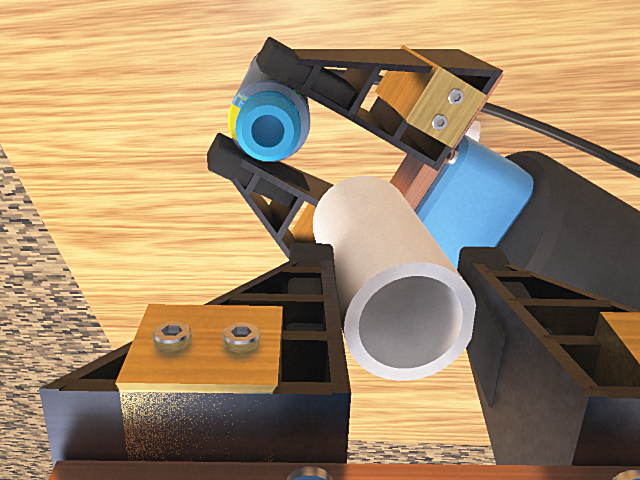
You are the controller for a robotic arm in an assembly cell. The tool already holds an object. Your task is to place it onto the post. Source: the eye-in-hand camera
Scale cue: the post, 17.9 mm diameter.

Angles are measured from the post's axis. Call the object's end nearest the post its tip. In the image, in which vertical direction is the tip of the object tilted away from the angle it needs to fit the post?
Up

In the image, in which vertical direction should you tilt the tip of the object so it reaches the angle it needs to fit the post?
Down

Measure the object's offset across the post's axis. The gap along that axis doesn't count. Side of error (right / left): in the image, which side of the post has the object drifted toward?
Right

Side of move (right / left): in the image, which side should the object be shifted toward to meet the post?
Left

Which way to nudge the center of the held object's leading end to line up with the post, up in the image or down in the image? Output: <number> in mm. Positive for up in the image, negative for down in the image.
16.2

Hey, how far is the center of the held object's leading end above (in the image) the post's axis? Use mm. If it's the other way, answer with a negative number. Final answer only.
-16.2

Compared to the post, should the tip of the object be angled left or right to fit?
Right.
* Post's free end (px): (267, 131)
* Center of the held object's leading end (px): (361, 221)
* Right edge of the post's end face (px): (293, 131)
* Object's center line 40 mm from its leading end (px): (399, 300)
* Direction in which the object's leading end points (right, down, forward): [-0.12, -0.39, 0.91]
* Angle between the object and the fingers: 6°
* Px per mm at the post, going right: 3.7
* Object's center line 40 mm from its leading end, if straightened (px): (382, 296)
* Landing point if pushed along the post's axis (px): (351, 188)
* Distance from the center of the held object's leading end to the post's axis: 27.9 mm
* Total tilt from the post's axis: 5°
